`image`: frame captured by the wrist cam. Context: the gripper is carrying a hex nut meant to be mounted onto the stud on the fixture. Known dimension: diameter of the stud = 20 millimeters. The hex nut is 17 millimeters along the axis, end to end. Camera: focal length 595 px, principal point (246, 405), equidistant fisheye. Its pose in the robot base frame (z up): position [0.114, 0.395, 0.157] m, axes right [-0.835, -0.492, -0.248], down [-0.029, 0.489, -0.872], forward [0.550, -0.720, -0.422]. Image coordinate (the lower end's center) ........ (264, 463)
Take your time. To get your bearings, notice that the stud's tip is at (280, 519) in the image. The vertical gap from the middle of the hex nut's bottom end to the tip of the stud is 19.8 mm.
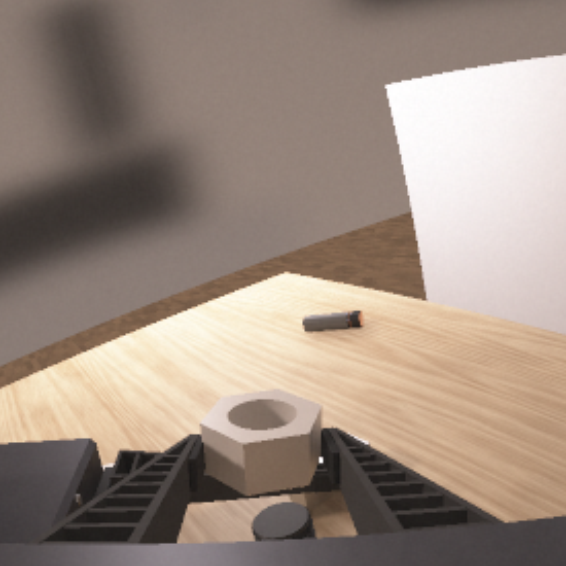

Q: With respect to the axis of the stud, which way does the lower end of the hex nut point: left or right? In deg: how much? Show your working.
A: Lower end at (264, 463)
10 mm back along its center line: (263, 434)
If it were straight, that would be at (256, 436)
The difference has a component of 6.5 px right
At about 3.36 px/mm, that's 6.5 / 3.36 = 1.9 mm
Its upper end leans asin(1.9 / 10) = 11° that way, so its lower end points left
Answer: 11° left

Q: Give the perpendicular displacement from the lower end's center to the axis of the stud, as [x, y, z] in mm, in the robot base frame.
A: [-1.7, 2.3, 0.0]

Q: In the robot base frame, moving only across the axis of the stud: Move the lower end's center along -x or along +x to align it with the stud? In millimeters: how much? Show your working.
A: Move right ≈ 0.0 mm, along [-0.80, -0.61, 0.00]
Move farther from the camera ≈ -2.9 mm, along [0.61, -0.80, 0.00]
x: 0.0 × -0.8 + -2.9 × 0.61 = -1.8 mm
Answer: 1.8 mm -x

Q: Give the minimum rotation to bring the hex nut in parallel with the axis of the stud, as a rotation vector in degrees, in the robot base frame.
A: [-6, 9, 0]

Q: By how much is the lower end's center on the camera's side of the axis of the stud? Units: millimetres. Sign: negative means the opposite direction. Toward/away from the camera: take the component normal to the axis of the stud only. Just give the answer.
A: -2.9
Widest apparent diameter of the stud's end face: 57 px
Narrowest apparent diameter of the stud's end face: 33 px
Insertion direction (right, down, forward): [0.25, 0.87, 0.42]
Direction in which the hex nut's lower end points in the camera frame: [0.06, 0.90, 0.42]
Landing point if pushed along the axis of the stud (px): (278, 514)
